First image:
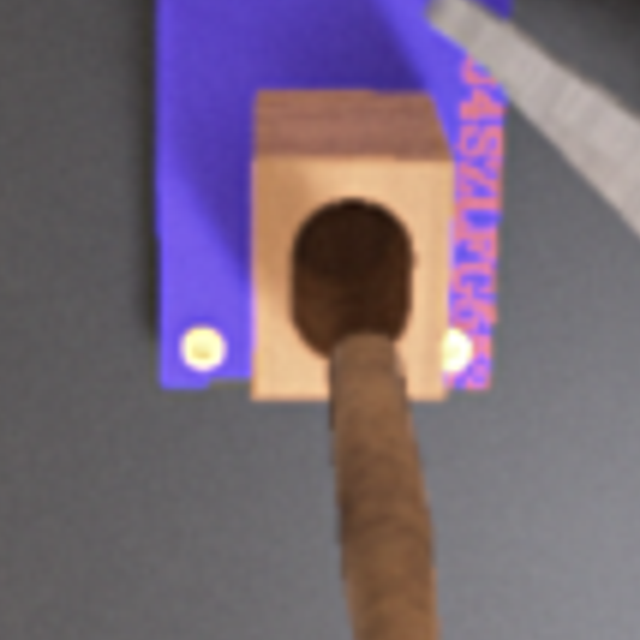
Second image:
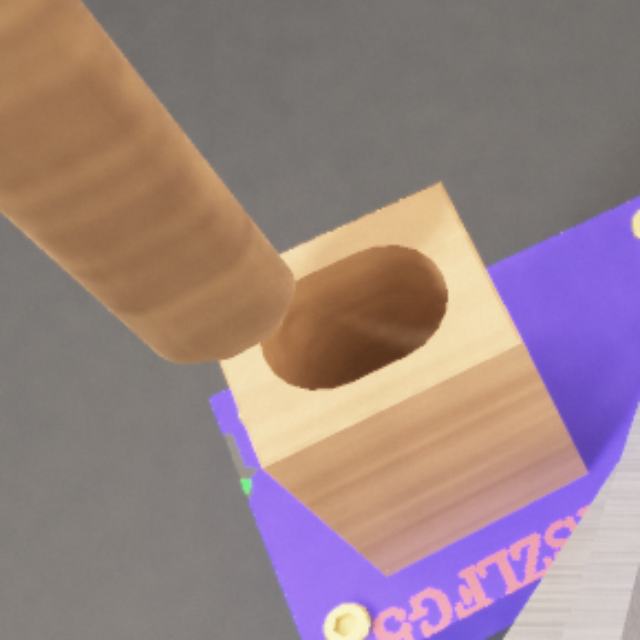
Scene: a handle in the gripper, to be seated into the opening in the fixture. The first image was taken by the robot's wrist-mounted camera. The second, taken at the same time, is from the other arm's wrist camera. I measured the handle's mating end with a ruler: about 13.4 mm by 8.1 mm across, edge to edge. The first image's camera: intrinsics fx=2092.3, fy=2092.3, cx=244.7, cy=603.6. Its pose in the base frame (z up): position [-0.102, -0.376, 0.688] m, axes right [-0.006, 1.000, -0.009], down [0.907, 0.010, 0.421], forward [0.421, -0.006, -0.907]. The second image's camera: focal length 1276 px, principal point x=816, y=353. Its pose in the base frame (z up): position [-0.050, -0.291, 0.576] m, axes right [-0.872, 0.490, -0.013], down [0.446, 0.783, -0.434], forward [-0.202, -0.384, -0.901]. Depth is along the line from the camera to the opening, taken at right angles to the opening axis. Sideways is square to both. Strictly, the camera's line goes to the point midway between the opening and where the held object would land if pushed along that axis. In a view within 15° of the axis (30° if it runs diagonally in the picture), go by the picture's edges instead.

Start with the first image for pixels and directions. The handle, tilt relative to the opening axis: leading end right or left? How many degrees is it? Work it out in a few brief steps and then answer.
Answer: Leading end at x=364, y=381
50 mm back along its center line: x=388, y=567
If it were straight, that would be at x=388, y=567
The difference has a component of 0.0 px left
At about 11.55 px/mm, that's 0.0 / 11.55 = 0.0 mm
Its tail end leans asin(0.0 / 50) = 0° that way
=> 0°
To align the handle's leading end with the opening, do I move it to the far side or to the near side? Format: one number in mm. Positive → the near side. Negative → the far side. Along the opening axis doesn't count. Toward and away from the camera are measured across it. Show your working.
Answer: The first image: leading end at x=364, y=381, opening at x=351, y=282
The second image: leading end at x=241, y=327, opening at x=354, y=315
Let g be the gap along the axis, d the offset away from the first image's camera, and s the offset to the right in the first image
s ≈ 0.0 mm
In the first image it looks 10.7 mm out along the axis: 0.28 g + 0.96 d = 10.7
In the second image it looks 4.6 mm out along the axis: 0.56 g + 0.01 d - 0.83 s = 4.6
Solving: g = 8.1 mm, d = 8.8 mm
=> 8.8
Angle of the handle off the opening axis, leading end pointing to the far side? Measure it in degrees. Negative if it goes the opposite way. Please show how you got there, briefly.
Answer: If it were straight, the handle would be seen about 19° from end-on
It's seen about 19° from end-on
Its tail end leans 19 - 19 = 0°
=> 0
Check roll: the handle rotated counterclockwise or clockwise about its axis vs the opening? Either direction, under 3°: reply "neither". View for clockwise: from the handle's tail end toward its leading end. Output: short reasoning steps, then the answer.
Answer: Across its leading end, its midline runs from x=342, y=382 to x=386, y=379
Matched to the opening, that would run from x=342, y=380 to x=387, y=381
So it's rolled about 5° counterclockwise
=> Counterclockwise
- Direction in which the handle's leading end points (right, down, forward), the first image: [0.01, -0.42, 0.91]
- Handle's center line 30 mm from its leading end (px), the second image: x=64, y=137
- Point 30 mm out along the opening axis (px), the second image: x=225, y=140
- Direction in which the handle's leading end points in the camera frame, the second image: [0.01, 0.43, 0.90]
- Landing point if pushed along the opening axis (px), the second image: x=276, y=365
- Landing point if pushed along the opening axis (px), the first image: x=361, y=357
